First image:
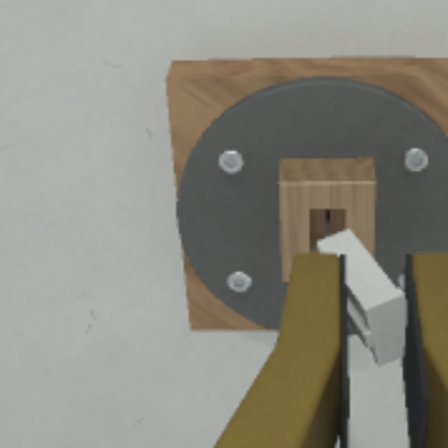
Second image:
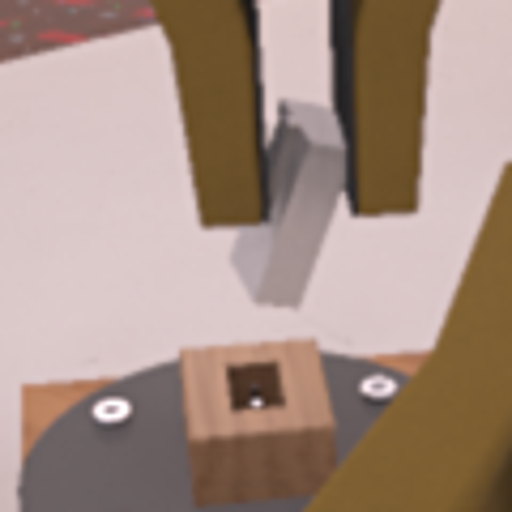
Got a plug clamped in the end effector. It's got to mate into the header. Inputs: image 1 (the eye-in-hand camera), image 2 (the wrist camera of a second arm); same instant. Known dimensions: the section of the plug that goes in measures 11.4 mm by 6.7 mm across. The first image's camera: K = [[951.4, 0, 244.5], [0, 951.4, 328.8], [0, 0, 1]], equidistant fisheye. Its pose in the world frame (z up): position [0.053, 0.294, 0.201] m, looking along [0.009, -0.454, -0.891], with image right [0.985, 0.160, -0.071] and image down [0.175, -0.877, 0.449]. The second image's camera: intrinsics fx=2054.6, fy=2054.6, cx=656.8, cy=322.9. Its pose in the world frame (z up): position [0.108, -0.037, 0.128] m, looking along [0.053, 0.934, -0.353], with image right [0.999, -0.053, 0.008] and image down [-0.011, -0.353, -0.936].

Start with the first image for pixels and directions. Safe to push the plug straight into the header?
Not yet. Swing the plug's tail end 20° left, pivoting on its tip. Twist it 13° clockwise, as seen from its tail end. Shift the plug 2.0 mm left and 3.0 mm farther from the camera. Then slide it straight in.
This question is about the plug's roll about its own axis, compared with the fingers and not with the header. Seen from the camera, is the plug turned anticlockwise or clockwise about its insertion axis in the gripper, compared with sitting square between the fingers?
Anticlockwise
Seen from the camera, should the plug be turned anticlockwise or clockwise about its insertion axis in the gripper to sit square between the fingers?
Clockwise
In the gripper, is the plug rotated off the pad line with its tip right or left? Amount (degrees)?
Left, 20°
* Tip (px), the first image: (338, 258)
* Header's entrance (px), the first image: (327, 234)
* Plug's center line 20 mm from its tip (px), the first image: (380, 315)
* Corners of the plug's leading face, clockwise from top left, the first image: (316, 240), (348, 227), (360, 275), (328, 288)
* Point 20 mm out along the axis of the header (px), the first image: (328, 290)
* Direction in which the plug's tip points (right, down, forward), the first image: [-0.28, -0.55, 0.79]
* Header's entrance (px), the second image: (255, 385)
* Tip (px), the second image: (263, 285)
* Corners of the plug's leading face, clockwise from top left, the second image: (228, 261), (273, 267), (298, 310), (252, 304)
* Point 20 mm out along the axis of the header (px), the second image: (248, 258)
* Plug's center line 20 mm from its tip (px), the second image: (309, 156)
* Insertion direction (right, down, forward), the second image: [-0.05, 0.86, 0.50]
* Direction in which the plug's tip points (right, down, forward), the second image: [-0.38, 0.84, 0.38]
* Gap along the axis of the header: 13.9 mm
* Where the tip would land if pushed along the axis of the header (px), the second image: (267, 373)
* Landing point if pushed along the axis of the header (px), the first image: (337, 221)
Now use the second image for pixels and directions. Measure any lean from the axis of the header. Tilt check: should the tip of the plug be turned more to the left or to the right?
right
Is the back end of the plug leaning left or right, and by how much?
Right, 20°
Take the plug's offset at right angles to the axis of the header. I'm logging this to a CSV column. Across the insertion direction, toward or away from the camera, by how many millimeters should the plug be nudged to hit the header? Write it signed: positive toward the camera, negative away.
3.2
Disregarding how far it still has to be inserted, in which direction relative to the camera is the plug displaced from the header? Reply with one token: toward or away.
away
